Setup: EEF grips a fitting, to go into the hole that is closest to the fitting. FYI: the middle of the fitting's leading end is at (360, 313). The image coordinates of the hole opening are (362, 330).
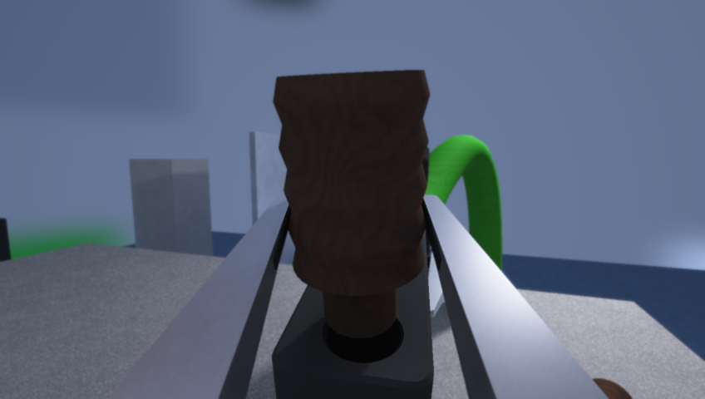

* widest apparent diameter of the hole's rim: 77 px
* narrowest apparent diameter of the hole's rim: 55 px
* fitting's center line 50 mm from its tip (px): (355, 202)
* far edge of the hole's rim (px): (362, 306)
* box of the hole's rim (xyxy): [324, 306, 401, 360]
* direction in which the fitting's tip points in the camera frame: [0.04, 0.94, 0.34]
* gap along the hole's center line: 3.5 mm
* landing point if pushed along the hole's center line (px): (360, 320)
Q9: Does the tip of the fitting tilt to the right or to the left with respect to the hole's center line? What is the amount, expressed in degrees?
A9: right, 2 degrees
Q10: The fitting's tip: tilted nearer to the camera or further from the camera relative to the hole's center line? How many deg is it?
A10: 0 degrees
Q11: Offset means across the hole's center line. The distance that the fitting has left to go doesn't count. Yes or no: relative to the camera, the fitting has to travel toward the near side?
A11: Yes
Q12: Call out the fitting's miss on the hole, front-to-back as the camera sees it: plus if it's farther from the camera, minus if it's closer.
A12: +6.2 mm
